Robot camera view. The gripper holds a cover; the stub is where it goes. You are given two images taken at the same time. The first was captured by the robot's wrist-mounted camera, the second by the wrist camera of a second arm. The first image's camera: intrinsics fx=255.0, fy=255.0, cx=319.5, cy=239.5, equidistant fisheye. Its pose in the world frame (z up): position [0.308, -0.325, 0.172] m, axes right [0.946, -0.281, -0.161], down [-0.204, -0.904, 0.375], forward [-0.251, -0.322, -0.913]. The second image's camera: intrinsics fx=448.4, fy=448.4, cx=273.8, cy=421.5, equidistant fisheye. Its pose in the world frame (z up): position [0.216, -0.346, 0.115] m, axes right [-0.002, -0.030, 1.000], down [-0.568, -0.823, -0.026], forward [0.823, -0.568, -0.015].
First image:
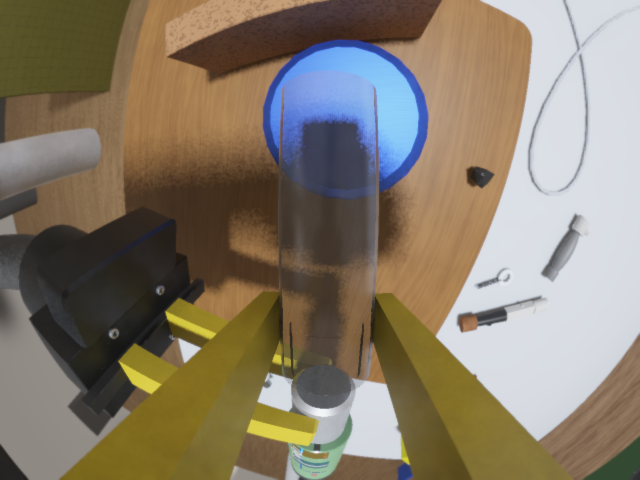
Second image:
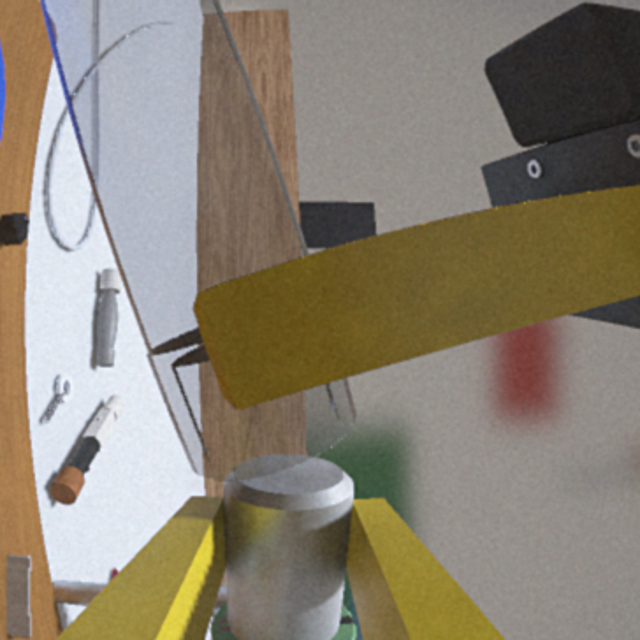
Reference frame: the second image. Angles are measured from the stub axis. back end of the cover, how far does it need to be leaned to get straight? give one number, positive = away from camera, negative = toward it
+6°
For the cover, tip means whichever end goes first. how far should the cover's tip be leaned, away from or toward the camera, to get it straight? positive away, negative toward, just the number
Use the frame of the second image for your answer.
-6°
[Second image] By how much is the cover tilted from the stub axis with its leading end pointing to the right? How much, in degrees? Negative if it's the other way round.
18
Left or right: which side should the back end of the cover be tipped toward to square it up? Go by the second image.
Right
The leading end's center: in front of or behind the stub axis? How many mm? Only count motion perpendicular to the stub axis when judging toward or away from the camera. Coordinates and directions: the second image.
0 mm
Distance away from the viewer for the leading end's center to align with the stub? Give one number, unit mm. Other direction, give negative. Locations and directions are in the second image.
0
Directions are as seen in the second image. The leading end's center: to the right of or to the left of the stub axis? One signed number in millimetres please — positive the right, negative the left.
-3
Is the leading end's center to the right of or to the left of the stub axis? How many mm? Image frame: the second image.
3 mm left
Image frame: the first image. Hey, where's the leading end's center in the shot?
(325, 368)
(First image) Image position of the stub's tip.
(323, 385)
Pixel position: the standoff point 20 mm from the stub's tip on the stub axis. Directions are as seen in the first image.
(327, 353)
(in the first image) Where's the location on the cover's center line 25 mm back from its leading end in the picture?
(327, 304)
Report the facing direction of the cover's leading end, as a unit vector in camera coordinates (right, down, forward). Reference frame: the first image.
[-0.01, 0.99, 0.11]
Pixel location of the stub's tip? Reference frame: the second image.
(289, 471)
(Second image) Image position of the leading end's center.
(272, 435)
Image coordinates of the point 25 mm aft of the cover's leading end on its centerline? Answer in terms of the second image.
(226, 300)
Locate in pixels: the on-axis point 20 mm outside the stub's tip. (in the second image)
(292, 363)
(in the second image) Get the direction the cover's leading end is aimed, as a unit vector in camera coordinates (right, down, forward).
[0.30, 0.90, 0.33]
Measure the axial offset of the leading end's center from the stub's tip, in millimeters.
7
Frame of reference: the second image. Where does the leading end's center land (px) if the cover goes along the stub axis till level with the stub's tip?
(271, 471)
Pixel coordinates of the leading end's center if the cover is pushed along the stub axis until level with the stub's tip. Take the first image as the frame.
(324, 378)
